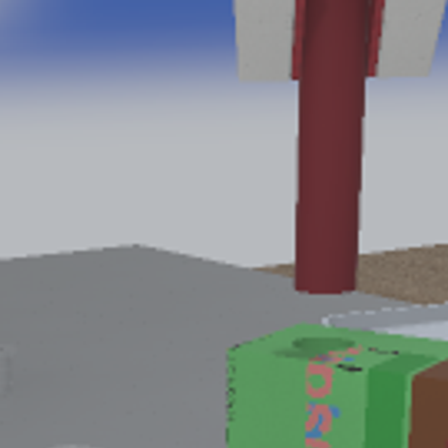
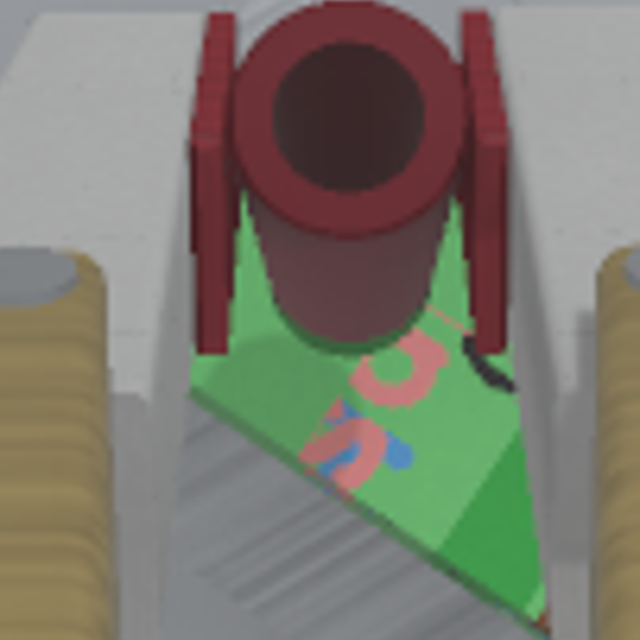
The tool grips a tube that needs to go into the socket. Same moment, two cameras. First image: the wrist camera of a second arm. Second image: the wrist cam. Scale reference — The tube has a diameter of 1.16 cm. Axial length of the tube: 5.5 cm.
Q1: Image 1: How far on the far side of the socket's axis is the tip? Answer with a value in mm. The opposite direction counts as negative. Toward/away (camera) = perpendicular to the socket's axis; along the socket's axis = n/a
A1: 0
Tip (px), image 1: (325, 288)
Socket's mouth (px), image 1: (323, 343)
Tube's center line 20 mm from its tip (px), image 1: (328, 178)
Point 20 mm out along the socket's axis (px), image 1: (326, 236)
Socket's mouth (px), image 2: (350, 274)
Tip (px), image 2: (350, 257)
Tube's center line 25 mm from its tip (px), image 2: (349, 205)
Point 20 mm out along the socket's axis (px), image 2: (349, 239)
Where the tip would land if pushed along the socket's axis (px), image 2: (350, 274)
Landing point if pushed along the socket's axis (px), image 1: (323, 343)
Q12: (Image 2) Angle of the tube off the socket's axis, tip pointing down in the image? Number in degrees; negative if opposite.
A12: 0
